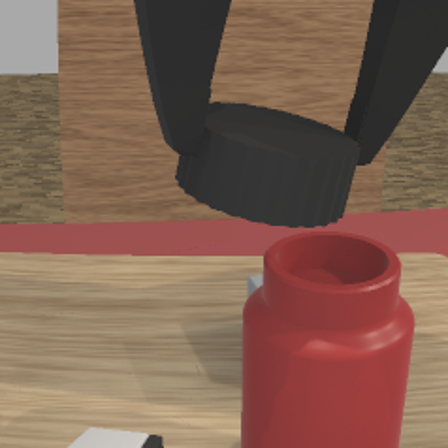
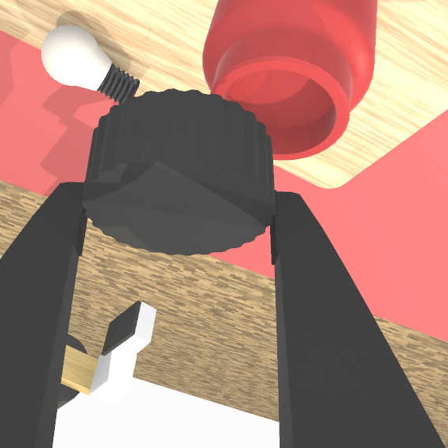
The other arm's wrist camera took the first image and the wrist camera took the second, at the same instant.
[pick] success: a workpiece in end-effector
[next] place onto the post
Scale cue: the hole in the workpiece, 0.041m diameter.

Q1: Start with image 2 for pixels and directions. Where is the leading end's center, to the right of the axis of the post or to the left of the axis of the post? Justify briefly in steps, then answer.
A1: Leading end at (182, 153), post at (276, 115)
Gap along the axis ≈ 22.8 mm
Pushed straight on, it lands at (200, 92)
Its miss has a component of 79.5 px to the left
Scale that way ≈ 3.49 px/mm
Offset = 79.5 / 3.49 = 22.8 mm
Answer: left
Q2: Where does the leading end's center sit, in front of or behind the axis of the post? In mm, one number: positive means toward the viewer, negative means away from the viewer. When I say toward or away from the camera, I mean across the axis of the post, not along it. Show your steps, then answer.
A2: Image 2: leading end at (182, 153), post at (276, 115)
Image 1: leading end at (260, 192), post at (332, 258)
Let g be the gap along the axis, d the offset away from image 2's camera, and s the offset to the right in image 2
s ≈ -22.7 mm
In image 2 it looks 13.0 mm out along the axis: 0.71 g + 0.7 d + 0.08 s = 13.0
In image 1 it looks 16.3 mm out along the axis: 0.9 g - 0.38 d + 0.22 s = 16.3
Solving: g = 22.8 mm, d = -2.0 mm
Answer: 2.0
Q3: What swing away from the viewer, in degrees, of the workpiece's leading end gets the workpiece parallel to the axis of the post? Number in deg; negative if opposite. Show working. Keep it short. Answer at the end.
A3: Leading end at (182, 153)
10 mm back along its center line: (180, 185)
If it were straight, that would be at (173, 183)
The difference has a component of 0.7 px away from the viewer
At about 2.31 px/mm, that's 0.7 / 2.31 = 0.3 mm
Its back end leans asin(0.3 / 10) = 2° that way, so its leading end points toward the viewer
Answer: 2
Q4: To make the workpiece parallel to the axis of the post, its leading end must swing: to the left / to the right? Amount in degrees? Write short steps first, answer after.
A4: Leading end at (182, 153)
10 mm back along its center line: (180, 185)
If it were straight, that would be at (173, 183)
The difference has a component of 7.3 px to the right
At about 3.96 px/mm, that's 7.3 / 3.96 = 1.8 mm
Its back end leans asin(1.8 / 10) = 10° that way, so its leading end points to the left
Answer: right, 10°
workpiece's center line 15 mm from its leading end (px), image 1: (272, 140)
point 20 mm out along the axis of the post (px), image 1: (337, 194)
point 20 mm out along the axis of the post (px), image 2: (266, 169)
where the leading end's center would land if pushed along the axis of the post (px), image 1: (258, 267)
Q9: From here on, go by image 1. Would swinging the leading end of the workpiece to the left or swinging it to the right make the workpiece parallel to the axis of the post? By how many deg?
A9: right, 10°
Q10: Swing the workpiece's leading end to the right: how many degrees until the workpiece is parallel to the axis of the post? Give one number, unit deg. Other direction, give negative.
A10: 10
